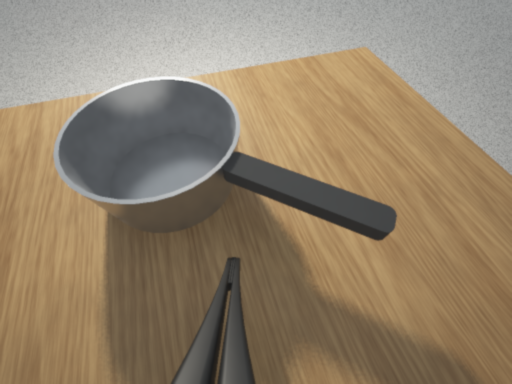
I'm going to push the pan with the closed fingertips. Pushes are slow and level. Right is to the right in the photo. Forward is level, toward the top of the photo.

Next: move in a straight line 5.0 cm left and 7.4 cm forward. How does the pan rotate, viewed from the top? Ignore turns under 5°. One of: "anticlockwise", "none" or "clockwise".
none
